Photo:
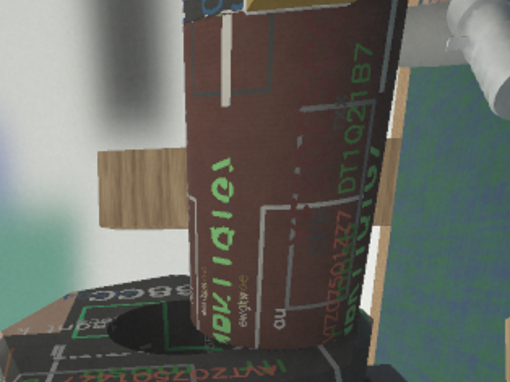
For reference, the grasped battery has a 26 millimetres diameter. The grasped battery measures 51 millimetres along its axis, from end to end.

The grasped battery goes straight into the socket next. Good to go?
Not yet. Swing the grasped battery's back end 4° farther from the camera, pivoting on its tip. Move the grasped battery 0.014 m left. Then slide it straight in.
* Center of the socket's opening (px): [186, 323]
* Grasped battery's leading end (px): [271, 315]
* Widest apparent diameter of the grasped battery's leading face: 166 px
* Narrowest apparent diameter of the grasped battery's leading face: 64 px
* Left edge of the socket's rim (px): [108, 325]
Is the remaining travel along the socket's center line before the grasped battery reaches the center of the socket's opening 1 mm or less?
Yes
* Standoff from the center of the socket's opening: 0.001 m
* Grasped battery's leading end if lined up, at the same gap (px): [185, 318]
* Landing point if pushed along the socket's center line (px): [271, 321]
